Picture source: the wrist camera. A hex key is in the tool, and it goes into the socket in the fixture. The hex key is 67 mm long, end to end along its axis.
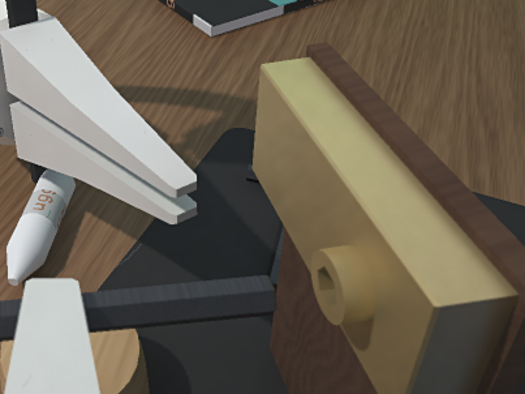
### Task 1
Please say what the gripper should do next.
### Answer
Swing the hex key's back end 3 deg down in the image, pivoting on its tip. Turn it 3 deg clockwise, as seen from its back end. Then push it straight in.

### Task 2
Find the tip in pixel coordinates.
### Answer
(270, 294)

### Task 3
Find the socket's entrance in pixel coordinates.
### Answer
(326, 286)

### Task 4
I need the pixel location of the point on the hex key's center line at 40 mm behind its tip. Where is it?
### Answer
(55, 315)

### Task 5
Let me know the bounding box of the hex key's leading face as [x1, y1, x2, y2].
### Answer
[265, 278, 276, 311]

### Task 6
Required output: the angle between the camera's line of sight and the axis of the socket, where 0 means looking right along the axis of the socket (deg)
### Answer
69 deg

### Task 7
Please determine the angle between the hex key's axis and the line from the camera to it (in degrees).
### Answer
73 deg

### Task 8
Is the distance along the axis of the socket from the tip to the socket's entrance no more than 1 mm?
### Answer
No

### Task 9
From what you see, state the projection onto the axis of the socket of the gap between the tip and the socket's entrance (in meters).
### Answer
0.0104 m

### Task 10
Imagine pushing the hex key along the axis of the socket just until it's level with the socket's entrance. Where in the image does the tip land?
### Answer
(326, 286)

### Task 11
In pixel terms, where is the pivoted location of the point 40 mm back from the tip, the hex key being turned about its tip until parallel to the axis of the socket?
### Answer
(56, 326)

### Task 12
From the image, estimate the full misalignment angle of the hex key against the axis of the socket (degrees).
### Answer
3 deg
